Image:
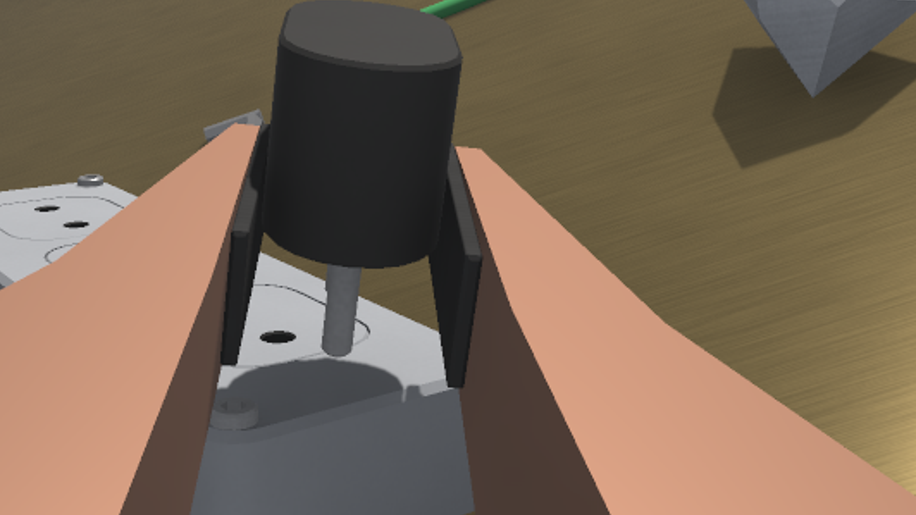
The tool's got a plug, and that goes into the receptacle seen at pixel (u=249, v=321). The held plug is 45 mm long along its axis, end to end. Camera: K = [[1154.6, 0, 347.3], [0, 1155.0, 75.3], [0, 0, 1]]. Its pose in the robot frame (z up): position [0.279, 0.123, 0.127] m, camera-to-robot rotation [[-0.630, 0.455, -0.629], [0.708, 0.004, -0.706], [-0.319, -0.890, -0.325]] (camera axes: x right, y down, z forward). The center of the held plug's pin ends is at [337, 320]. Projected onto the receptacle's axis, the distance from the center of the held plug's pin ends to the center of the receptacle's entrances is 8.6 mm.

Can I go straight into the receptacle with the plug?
No. Tilt the plug's rear end 5° to the left and 8° away from the viewer, pivoting on its tip. Roll it 34° anticlockwise, as seen from its rear end. Move the plug 0.0140 m to the left and 0.0256 m away from the viewer. Then slide it straight in.
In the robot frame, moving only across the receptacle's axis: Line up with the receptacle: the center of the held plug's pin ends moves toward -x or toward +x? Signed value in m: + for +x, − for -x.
-0.0072
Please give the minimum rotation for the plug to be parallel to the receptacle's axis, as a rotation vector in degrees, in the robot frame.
[9, -2, 4]
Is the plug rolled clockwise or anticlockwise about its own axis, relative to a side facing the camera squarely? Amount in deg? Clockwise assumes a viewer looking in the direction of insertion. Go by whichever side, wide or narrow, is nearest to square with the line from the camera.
2° anticlockwise
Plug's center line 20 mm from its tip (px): [351, 195]
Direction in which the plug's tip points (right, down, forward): [-0.11, 0.96, 0.25]
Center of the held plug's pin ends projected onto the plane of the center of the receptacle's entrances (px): [337, 375]
